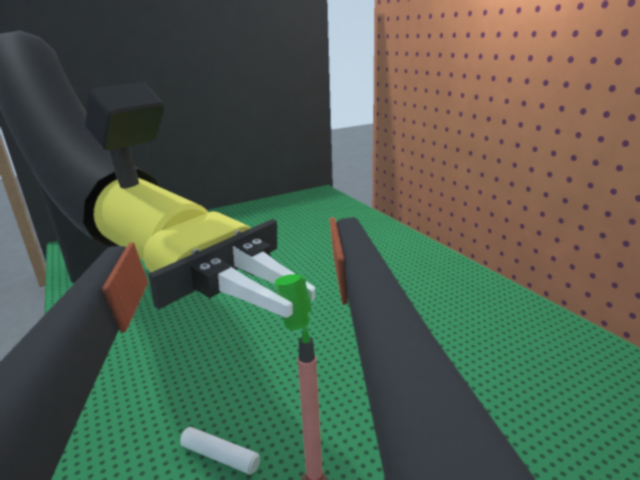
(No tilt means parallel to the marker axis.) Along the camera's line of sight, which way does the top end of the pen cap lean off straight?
Away from the camera

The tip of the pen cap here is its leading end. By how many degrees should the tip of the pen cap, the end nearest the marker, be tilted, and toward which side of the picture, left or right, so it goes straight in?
8° to the left

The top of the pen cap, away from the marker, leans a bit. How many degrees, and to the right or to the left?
8° to the left

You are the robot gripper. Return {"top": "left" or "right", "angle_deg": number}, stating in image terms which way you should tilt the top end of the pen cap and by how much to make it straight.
{"top": "right", "angle_deg": 8}

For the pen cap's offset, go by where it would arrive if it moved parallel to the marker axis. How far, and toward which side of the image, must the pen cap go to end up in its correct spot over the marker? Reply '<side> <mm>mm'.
right 4.3mm

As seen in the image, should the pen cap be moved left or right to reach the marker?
Right

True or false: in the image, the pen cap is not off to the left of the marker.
False
